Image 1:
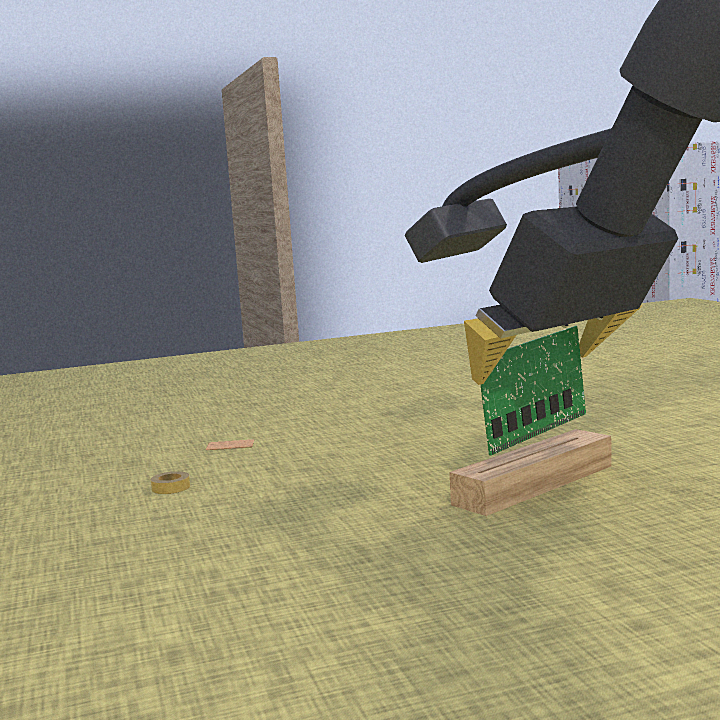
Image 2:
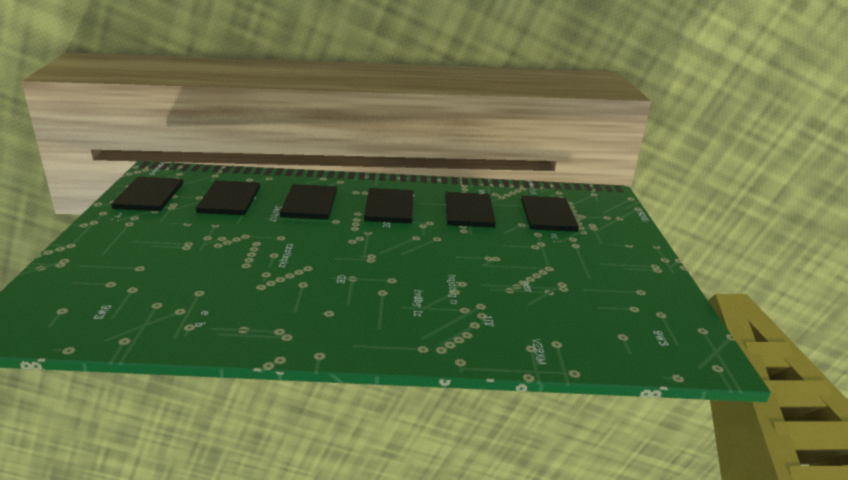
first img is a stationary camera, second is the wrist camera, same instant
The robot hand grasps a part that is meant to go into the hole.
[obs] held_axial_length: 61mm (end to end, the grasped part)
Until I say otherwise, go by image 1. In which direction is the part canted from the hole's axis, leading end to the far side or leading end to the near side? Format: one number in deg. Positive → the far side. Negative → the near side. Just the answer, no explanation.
2

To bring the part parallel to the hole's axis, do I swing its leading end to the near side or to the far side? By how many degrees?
near side, 2°

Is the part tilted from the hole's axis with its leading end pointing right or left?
right

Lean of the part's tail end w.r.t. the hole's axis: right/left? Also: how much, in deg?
left, 4°

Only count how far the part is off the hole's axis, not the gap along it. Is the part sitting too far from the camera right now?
Yes

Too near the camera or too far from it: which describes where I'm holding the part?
Too far from it.
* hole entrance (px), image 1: [531, 454]
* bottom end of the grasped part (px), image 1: [539, 433]
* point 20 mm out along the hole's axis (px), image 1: [530, 424]
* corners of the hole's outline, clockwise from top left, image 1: [479, 471], [574, 438], [577, 439], [482, 472]
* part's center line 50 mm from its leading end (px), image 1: [531, 358]
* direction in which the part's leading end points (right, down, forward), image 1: [0.14, 0.97, 0.19]
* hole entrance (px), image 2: [329, 160]
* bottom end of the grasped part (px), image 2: [384, 176]
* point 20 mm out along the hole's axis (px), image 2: [323, 204]
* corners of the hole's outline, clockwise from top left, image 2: [99, 149], [548, 160], [547, 171], [101, 160]
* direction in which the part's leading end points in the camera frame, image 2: [0.01, -0.47, 0.88]
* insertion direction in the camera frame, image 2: [-0.06, -0.51, 0.86]
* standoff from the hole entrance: 11 mm
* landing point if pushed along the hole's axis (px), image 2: [383, 154]
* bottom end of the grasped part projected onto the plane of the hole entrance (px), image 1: [540, 450]

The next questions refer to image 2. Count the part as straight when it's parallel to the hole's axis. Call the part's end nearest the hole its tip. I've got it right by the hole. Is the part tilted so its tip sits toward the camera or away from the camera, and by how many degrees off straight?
Tip away from the camera, 2°

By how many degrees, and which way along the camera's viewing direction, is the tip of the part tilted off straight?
2° away from the camera
